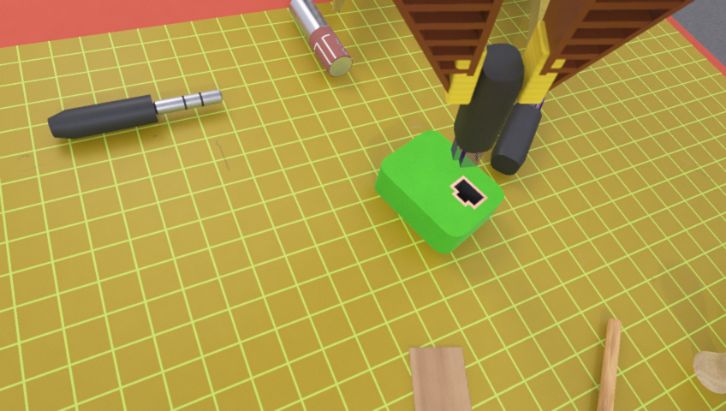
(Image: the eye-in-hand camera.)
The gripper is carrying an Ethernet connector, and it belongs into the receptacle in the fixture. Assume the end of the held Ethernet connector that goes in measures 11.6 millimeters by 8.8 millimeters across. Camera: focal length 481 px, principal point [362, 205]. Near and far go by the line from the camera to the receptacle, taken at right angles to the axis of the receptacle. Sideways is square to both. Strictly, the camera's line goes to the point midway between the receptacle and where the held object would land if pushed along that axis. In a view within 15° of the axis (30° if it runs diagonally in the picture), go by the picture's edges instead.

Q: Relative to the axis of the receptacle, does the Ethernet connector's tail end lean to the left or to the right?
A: left
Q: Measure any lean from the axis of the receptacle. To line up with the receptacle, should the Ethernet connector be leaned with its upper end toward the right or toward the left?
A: Its upper end should be leaned toward the right.
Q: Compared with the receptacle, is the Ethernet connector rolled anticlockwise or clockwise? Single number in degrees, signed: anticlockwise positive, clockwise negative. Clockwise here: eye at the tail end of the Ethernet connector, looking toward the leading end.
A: -37
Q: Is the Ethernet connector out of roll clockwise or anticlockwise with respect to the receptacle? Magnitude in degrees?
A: clockwise, 37°
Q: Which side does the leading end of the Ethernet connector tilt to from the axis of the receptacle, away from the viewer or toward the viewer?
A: away
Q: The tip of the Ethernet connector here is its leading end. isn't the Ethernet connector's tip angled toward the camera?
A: no
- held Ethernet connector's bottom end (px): [465, 153]
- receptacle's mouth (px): [468, 192]
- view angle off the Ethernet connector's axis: 30°
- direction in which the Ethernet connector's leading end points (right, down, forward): [0.01, 0.37, 0.93]
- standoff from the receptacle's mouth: 24.9 mm
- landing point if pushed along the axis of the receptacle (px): [445, 189]
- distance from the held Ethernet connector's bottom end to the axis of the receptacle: 10.3 mm
